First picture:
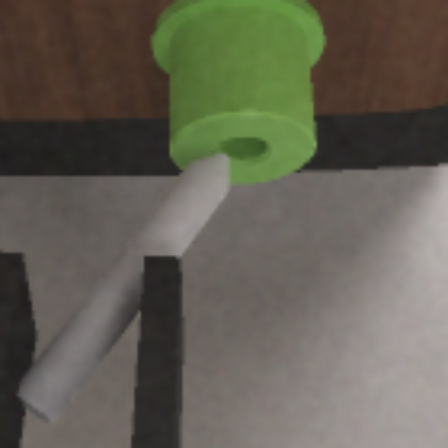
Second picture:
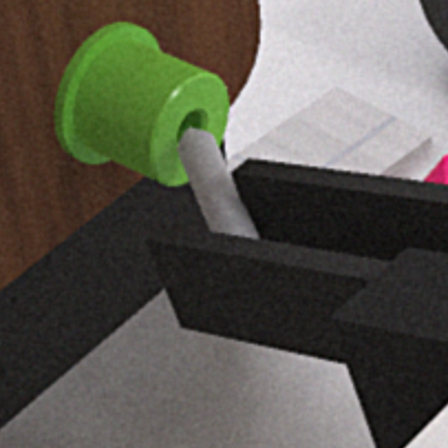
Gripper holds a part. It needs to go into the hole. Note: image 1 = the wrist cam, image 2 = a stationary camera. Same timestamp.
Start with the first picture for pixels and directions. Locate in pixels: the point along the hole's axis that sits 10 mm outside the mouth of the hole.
x=246, y=231
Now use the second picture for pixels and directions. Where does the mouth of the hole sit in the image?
x=192, y=130
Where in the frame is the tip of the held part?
x=190, y=132
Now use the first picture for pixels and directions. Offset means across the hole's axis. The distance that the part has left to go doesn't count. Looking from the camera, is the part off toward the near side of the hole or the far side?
Near side
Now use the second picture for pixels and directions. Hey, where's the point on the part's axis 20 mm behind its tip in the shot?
x=231, y=225
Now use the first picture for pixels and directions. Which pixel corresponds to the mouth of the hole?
x=243, y=151
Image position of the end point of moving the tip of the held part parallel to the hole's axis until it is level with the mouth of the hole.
x=223, y=144
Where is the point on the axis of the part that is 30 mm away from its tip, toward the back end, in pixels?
x=61, y=371
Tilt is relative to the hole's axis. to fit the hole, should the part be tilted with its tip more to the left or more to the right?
left
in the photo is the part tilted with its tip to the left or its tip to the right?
right
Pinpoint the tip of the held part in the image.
x=224, y=156
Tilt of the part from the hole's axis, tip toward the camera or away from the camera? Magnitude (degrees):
toward, 1°
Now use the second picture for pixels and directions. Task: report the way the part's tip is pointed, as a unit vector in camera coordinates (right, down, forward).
[-0.35, -0.63, 0.69]
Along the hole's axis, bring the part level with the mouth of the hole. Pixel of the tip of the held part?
x=180, y=127
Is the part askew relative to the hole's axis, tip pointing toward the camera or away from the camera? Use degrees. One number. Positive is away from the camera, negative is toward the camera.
24
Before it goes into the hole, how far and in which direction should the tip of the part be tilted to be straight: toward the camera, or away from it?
24° toward the camera
